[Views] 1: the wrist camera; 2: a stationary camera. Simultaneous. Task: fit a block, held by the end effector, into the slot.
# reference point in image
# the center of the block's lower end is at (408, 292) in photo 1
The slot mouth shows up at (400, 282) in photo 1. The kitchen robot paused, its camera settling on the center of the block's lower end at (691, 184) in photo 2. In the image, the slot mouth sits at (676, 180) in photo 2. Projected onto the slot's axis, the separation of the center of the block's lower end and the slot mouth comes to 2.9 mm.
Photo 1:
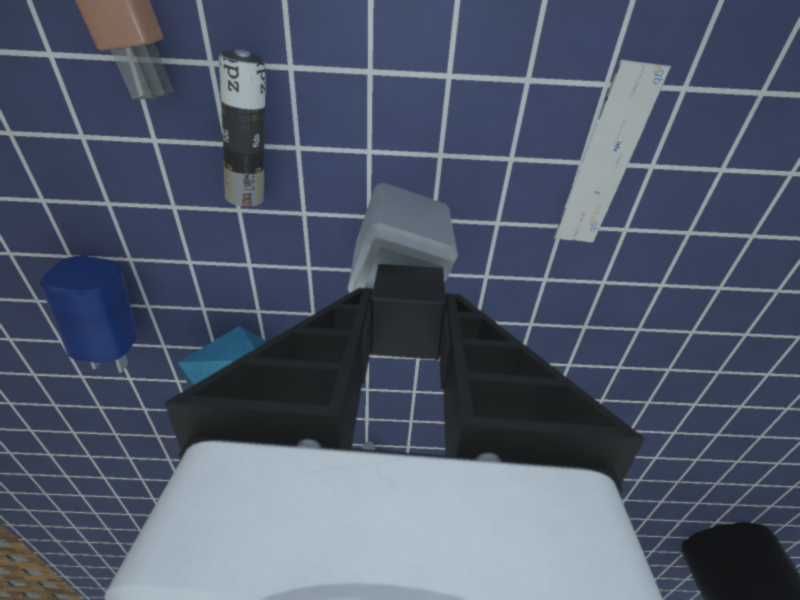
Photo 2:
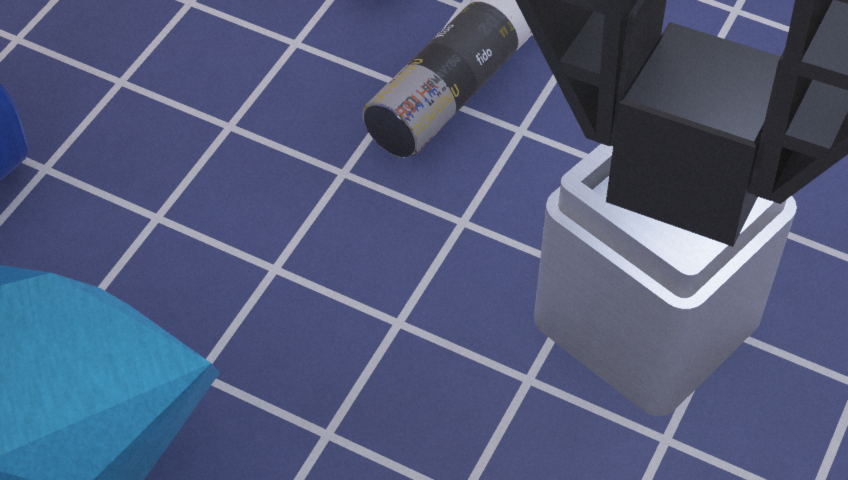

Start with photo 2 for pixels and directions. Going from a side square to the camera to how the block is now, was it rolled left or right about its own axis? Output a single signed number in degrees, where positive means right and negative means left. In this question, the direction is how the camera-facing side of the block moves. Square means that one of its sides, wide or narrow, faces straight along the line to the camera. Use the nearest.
-13
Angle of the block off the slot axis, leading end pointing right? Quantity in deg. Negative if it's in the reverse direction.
1
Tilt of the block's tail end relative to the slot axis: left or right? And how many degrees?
left, 1 degree
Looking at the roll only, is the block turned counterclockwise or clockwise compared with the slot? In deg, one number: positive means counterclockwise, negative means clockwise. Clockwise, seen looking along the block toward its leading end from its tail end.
17
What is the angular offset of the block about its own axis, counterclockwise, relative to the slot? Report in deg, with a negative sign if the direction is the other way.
17
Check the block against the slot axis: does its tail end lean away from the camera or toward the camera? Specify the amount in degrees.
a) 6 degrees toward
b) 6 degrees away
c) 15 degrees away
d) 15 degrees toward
b
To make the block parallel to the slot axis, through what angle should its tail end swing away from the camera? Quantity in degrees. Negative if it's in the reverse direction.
-6
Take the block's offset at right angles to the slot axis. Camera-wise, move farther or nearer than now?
Farther
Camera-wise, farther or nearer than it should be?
Nearer
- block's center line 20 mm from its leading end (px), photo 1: (406, 325)
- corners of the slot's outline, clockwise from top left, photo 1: (380, 246), (443, 266), (419, 315), (360, 298)
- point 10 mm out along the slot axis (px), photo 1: (400, 300)
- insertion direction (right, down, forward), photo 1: [0.02, -0.62, 0.79]
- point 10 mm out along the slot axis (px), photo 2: (685, 142)
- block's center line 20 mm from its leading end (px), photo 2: (708, 93)
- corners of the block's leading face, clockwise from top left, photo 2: (655, 127), (770, 165), (730, 246), (609, 203)
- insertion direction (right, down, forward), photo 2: [-0.01, 0.60, 0.80]
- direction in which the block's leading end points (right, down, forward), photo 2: [-0.01, 0.68, 0.73]
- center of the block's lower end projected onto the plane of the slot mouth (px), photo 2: (688, 195)
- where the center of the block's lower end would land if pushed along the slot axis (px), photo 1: (408, 288)
